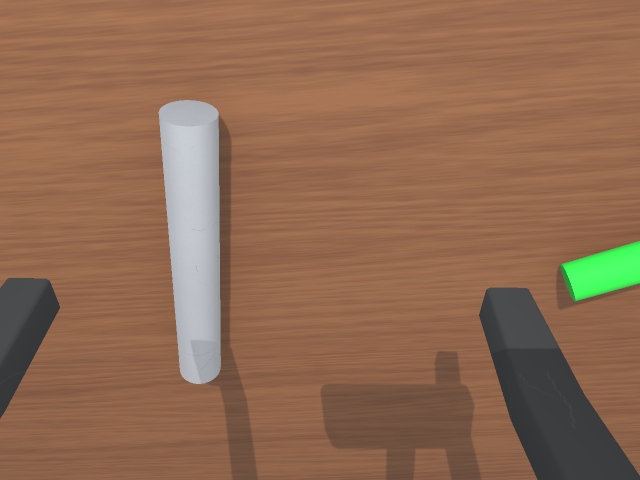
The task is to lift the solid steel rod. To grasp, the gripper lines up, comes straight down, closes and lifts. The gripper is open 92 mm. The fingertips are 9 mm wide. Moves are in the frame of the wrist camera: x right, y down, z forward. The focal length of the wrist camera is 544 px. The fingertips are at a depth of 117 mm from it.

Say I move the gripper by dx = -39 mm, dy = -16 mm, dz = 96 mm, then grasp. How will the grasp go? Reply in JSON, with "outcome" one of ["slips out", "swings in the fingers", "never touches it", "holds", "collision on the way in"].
{"outcome": "holds"}

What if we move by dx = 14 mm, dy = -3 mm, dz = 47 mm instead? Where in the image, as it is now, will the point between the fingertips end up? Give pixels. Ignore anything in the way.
(331, 271)

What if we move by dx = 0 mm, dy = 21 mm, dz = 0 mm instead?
(269, 397)

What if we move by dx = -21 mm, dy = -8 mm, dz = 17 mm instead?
(191, 257)

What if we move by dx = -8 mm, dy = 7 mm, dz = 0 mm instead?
(233, 330)

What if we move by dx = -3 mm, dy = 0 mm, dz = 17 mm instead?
(261, 291)

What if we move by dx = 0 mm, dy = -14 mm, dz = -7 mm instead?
(266, 234)
